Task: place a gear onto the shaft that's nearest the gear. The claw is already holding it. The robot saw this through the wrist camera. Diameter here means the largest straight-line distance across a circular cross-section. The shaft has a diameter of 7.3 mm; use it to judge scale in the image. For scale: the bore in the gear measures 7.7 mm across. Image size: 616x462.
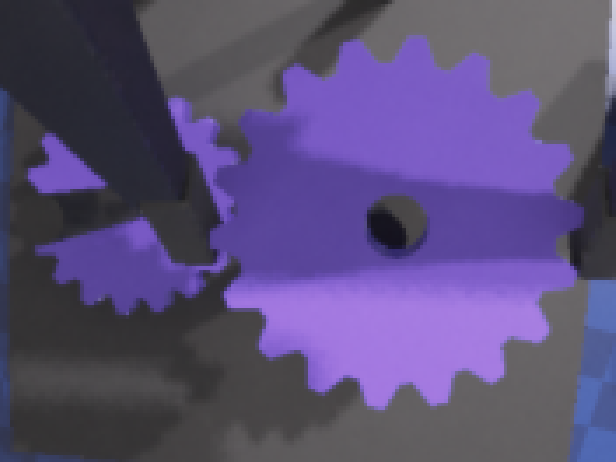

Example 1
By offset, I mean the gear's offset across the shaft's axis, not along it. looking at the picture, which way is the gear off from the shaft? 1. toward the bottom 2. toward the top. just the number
2
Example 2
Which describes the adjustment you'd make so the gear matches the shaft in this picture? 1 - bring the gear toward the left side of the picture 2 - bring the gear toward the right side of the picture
1
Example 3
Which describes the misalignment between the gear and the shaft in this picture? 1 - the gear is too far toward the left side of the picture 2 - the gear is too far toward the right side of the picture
2
